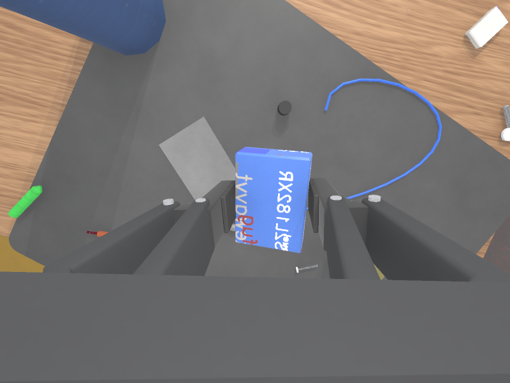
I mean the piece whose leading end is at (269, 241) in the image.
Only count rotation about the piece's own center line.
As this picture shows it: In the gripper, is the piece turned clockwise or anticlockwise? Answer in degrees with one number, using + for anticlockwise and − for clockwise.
-8.5
